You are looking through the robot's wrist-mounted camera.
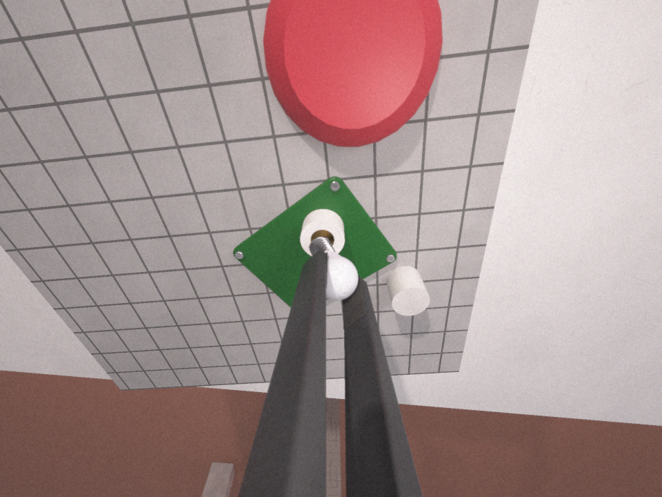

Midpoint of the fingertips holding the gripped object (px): x=335, y=272
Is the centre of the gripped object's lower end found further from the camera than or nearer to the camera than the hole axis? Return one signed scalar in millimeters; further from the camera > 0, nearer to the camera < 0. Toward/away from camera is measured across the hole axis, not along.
-1
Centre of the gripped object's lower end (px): x=319, y=245
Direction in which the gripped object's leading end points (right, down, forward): [-0.34, -0.63, 0.70]
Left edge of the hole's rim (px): x=310, y=239
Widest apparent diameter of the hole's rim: 24 px
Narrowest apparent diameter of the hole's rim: 21 px
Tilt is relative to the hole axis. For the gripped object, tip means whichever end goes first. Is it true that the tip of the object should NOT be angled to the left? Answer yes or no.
yes
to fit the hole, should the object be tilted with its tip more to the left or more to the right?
right
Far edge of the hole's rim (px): x=321, y=250
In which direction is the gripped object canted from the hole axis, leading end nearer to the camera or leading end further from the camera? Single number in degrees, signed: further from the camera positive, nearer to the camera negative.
-8
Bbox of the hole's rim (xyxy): [310, 229, 334, 250]
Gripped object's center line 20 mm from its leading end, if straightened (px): x=317, y=263
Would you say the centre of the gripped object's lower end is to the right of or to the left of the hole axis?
Left
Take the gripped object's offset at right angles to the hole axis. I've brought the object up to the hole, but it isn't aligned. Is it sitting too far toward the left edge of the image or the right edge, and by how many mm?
The left edge, 2 mm
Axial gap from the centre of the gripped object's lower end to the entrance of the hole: 7 mm
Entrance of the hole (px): x=322, y=240
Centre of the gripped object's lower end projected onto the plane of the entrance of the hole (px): x=319, y=239
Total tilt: 23 deg
